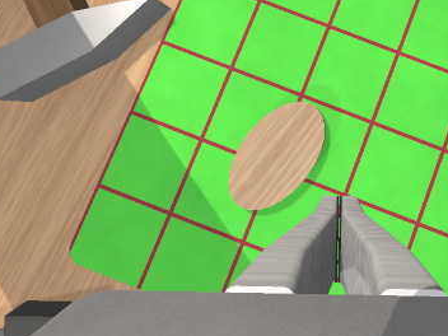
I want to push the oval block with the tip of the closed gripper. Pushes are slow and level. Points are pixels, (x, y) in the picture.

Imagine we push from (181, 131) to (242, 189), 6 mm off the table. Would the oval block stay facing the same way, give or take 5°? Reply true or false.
false
